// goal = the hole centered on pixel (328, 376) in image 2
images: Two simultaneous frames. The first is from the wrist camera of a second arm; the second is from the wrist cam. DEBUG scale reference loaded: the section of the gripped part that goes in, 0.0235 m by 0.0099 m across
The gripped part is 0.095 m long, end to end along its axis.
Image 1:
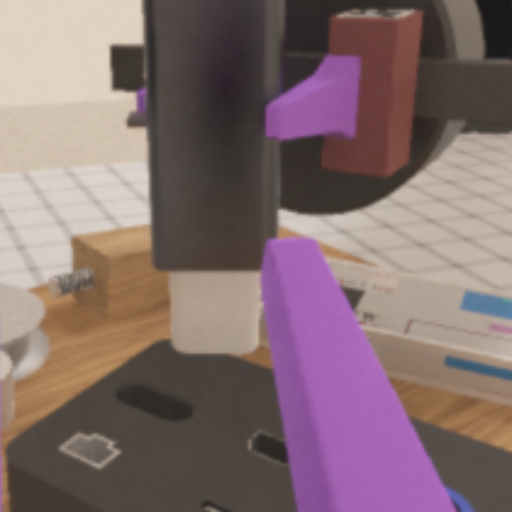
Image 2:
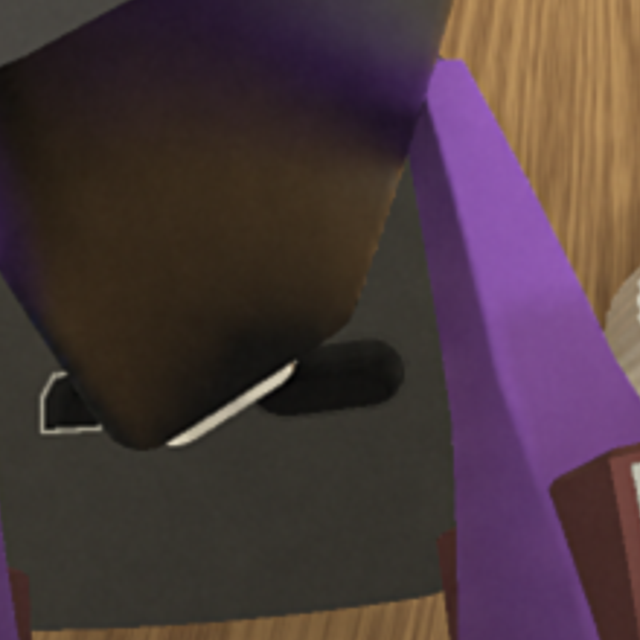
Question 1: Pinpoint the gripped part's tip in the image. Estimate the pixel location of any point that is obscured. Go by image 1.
(214, 345)
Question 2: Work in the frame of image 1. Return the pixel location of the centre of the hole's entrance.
(153, 400)
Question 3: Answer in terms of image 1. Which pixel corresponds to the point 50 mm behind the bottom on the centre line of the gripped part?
(214, 166)
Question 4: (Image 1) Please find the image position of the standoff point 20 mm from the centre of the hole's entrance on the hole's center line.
(155, 339)
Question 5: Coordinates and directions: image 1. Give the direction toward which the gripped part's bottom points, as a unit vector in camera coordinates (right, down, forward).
[0.05, 0.91, 0.41]
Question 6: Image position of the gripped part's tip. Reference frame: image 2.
(217, 383)
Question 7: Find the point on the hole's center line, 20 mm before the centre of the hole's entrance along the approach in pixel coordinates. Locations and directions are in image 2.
(333, 342)
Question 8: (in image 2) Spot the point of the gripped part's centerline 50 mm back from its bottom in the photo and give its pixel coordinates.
(203, 235)
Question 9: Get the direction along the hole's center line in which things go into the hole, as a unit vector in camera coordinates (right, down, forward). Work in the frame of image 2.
[0.11, 0.48, 0.87]
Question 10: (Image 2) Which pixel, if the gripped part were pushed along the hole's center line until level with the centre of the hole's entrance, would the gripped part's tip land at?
(228, 414)
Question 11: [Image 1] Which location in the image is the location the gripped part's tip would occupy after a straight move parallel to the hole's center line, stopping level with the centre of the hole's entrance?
(210, 412)
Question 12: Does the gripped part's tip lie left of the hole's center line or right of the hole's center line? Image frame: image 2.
Left
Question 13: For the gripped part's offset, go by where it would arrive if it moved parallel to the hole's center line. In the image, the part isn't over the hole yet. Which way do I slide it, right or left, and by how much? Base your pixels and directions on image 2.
Right, 16.0 mm
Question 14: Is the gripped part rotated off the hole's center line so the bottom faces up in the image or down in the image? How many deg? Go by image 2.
Down, 1 deg
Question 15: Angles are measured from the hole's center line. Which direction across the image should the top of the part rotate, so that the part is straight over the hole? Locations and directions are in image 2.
Left
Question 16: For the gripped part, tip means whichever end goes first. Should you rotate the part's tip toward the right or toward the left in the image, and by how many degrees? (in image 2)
Toward the right, 3°
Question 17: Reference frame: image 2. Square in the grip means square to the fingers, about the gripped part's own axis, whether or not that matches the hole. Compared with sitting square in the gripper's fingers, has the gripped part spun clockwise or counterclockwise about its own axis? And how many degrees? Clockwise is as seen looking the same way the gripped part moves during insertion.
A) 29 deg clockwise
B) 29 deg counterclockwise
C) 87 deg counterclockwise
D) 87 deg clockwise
B
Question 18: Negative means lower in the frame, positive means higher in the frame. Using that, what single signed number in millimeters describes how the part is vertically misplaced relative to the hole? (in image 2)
-5.6 mm
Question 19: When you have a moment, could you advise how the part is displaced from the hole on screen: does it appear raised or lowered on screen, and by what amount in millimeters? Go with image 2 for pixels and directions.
Lowered, 5.6 mm
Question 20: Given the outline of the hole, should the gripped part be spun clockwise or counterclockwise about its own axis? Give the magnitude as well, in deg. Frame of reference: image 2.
Clockwise, 29 deg
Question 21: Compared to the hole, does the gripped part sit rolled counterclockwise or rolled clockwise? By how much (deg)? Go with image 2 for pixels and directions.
Counterclockwise, 29 deg
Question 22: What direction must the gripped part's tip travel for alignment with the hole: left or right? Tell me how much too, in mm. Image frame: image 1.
Left, 16.3 mm
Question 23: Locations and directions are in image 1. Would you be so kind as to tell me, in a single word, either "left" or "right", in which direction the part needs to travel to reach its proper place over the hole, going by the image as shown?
left
